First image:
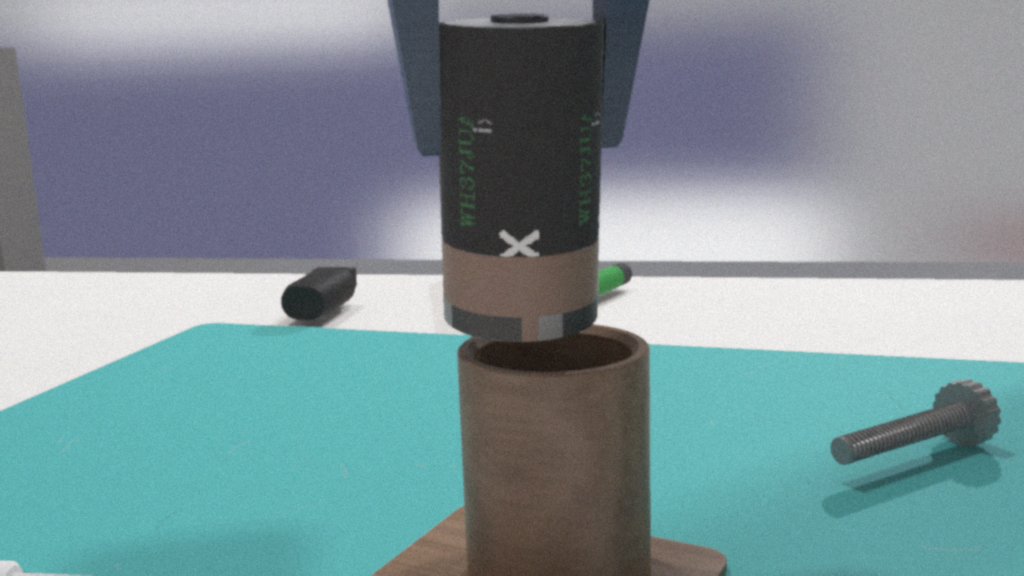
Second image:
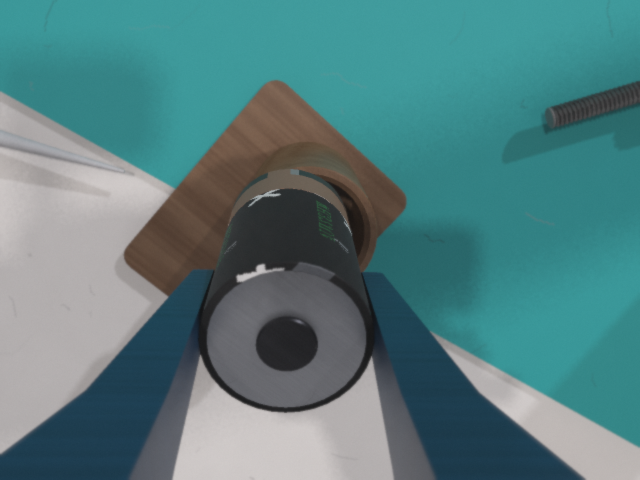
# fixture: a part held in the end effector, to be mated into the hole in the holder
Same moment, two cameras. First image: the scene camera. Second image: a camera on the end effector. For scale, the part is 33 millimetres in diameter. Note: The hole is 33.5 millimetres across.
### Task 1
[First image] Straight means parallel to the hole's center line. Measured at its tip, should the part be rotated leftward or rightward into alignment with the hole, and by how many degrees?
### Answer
Rightward, 2°
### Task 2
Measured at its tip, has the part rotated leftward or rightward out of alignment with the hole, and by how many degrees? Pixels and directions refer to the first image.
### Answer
Leftward, 2°
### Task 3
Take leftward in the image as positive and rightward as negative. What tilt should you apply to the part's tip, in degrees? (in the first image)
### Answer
-2°
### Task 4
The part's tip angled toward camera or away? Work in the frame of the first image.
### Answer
away
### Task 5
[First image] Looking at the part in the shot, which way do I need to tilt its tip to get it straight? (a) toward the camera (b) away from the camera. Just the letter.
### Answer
a
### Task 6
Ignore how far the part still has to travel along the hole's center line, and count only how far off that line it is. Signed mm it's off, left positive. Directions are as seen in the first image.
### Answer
6.7 mm
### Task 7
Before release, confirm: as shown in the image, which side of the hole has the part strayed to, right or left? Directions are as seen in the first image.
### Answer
Left
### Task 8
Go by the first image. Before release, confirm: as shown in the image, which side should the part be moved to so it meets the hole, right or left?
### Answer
Right
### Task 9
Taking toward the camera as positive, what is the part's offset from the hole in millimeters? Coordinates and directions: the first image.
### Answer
-3.2 mm
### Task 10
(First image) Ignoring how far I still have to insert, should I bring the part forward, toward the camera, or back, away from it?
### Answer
I should bring it forward.
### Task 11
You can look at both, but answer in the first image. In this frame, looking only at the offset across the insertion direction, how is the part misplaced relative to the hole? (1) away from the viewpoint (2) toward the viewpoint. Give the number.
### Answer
1
